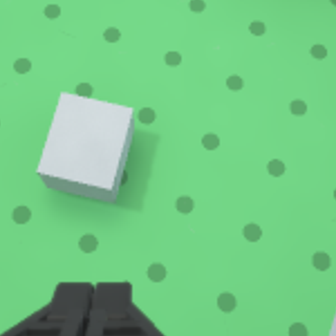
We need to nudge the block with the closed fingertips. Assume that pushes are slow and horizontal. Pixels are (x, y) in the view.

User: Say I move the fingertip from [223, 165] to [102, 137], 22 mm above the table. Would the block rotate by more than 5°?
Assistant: Yes.
